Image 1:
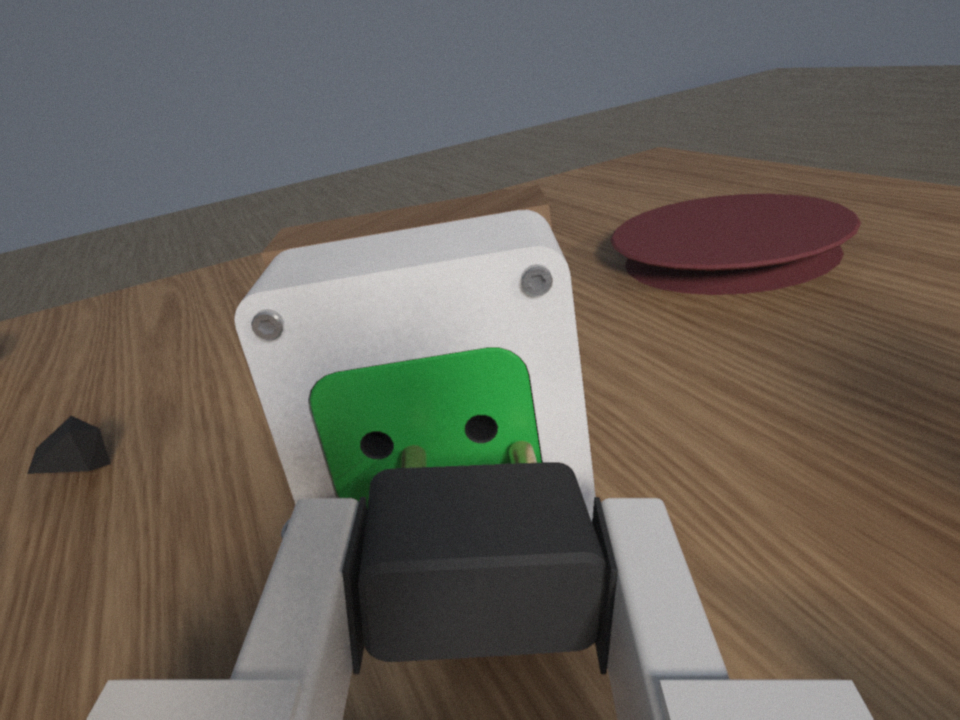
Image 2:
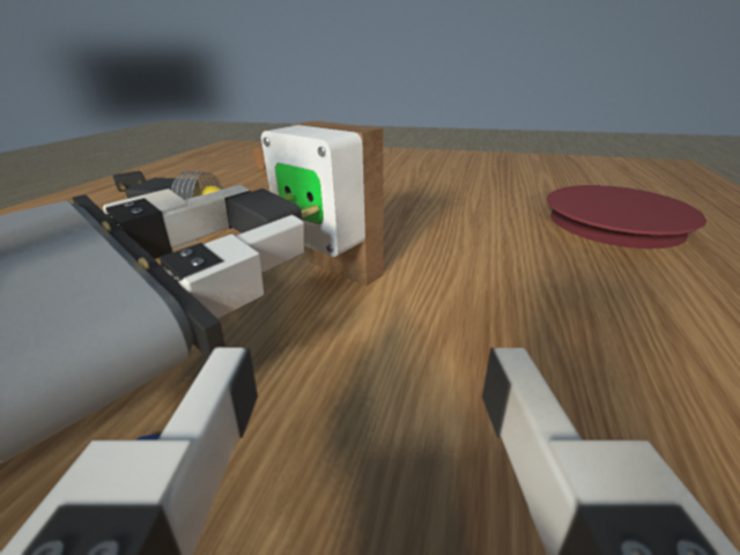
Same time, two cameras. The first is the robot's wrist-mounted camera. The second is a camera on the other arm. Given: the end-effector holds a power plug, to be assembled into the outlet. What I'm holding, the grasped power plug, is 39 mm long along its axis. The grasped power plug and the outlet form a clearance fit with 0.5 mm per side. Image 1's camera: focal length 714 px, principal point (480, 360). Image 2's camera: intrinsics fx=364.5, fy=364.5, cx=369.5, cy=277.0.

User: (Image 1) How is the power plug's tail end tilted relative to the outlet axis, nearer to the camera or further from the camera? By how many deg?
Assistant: Nearer, 0.6 deg
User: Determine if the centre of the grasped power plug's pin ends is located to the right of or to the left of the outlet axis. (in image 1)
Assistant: Right
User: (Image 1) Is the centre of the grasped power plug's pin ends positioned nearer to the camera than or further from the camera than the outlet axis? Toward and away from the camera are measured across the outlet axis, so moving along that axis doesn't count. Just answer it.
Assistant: Further
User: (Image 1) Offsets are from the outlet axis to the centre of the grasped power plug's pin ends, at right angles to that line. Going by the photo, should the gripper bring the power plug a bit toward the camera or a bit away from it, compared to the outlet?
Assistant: A bit toward the camera, 1.6 mm.
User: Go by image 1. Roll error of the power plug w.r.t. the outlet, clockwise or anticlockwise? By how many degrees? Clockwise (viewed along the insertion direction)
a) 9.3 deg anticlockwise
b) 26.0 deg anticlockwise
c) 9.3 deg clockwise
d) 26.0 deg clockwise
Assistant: c
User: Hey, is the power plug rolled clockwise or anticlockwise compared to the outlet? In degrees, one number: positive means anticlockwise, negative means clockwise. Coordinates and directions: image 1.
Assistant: -9.3
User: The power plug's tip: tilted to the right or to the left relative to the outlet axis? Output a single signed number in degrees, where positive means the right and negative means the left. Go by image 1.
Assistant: -2.3
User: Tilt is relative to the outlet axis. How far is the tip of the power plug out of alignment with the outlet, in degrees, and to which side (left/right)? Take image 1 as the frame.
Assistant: 2.3 degrees, left
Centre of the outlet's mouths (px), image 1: (428, 437)
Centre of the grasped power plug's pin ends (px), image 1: (467, 452)
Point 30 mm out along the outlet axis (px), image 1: (422, 549)
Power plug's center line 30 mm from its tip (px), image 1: (479, 567)
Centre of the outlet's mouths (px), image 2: (298, 193)
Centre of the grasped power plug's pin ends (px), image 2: (303, 201)
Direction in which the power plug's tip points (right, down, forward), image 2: [0.60, -0.42, 0.68]
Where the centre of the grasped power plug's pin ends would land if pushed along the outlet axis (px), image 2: (306, 200)
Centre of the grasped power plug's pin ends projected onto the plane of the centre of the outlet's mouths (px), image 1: (467, 445)
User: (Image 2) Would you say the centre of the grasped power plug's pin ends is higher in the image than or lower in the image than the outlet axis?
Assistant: Lower
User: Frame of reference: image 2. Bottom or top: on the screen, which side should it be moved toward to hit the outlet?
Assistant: top
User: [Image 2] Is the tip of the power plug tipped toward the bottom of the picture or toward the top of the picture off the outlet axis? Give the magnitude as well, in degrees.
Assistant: Up, 0.8 deg
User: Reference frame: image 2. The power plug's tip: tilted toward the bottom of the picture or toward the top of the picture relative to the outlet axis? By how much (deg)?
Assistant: Up, 0.8 deg
